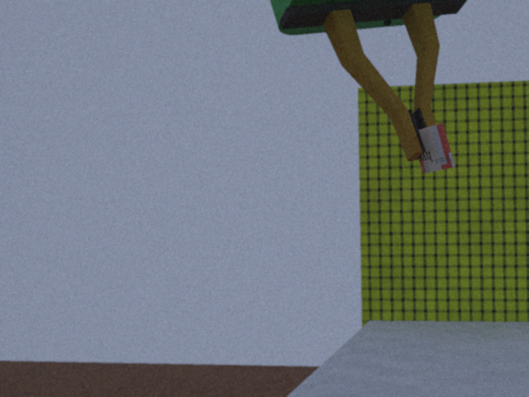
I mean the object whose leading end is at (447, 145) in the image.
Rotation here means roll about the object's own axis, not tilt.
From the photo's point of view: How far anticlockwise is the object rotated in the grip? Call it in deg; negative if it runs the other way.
8
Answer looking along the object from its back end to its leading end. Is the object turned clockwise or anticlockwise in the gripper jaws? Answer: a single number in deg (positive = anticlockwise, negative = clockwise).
-8
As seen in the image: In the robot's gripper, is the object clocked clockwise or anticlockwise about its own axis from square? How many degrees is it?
Anticlockwise, 8°
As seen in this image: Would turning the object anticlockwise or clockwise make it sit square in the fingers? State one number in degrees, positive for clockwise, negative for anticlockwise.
8
